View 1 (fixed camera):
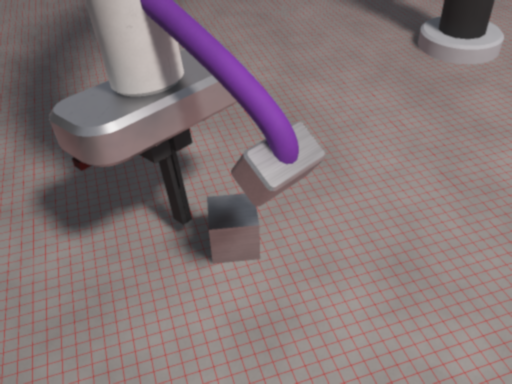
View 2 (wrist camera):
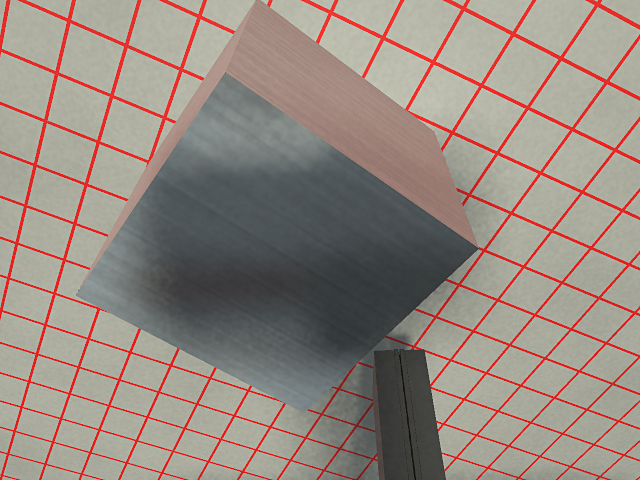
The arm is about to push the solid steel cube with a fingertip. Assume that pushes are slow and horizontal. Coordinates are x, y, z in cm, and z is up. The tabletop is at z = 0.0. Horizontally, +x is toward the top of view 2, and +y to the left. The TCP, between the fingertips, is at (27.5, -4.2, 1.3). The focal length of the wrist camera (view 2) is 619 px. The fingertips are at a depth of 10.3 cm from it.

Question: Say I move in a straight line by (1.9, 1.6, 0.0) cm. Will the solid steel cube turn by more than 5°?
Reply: Yes.

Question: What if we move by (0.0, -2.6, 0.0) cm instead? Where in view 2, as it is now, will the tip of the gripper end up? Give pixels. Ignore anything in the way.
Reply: (555, 371)

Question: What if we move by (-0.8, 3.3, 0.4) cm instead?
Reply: (199, 419)
